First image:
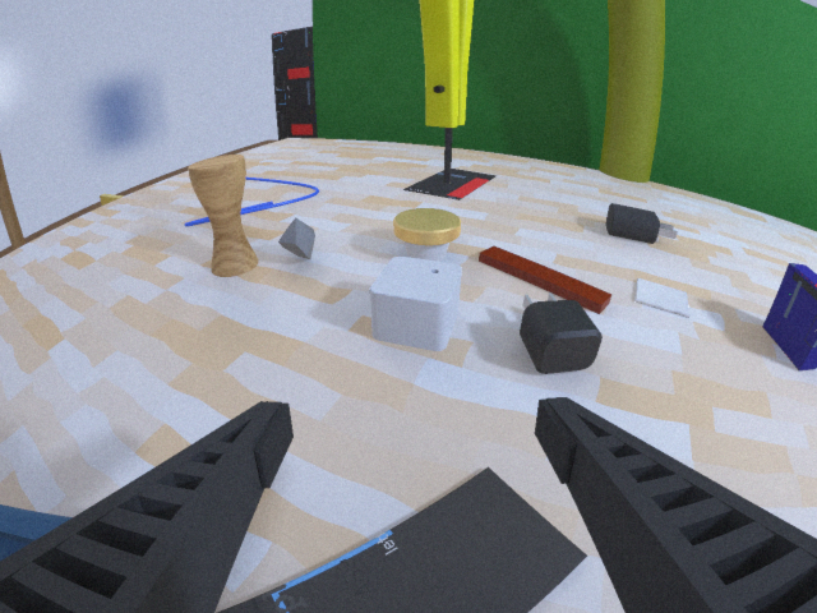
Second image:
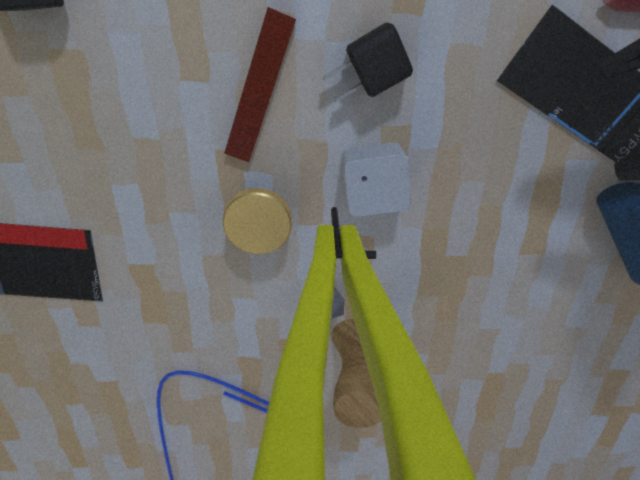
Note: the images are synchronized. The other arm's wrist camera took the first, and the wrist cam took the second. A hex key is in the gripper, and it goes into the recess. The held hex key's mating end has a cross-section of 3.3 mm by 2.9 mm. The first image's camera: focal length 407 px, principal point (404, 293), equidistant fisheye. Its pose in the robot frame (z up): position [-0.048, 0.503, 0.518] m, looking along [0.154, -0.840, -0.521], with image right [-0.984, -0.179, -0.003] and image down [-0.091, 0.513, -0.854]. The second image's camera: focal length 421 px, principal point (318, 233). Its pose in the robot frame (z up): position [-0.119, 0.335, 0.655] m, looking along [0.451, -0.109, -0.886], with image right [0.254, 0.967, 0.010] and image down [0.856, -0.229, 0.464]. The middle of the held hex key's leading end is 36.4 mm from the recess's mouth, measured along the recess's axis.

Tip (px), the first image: (447, 182)
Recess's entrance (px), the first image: (434, 271)
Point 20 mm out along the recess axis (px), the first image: (436, 230)
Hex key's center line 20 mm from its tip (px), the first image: (448, 139)
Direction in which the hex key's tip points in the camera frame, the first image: [0.00, 0.86, 0.52]
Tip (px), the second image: (334, 209)
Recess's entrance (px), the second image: (364, 179)
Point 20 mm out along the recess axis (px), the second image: (368, 192)
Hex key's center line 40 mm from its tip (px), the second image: (338, 250)
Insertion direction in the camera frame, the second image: [-0.01, -0.46, 0.89]
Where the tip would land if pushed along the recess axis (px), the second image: (331, 182)
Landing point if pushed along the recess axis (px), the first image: (444, 254)

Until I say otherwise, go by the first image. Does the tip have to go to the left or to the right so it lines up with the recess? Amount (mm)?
Left, 4.1 mm

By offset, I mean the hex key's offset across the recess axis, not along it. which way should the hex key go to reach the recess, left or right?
left

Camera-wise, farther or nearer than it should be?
Farther

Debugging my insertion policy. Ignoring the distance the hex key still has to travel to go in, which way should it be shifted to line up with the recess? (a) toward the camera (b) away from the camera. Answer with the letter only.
a

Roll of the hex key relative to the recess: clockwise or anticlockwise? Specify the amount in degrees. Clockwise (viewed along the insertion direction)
Unclear from this view: somewhere between 24° clockwise and 16° anticlockwise. I'd look again from closer, or from another side.

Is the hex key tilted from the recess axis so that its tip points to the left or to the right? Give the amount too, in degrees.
0°

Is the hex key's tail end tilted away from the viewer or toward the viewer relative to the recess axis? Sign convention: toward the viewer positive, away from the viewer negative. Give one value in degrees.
0

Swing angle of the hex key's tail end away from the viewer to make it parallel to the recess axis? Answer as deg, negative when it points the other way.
0
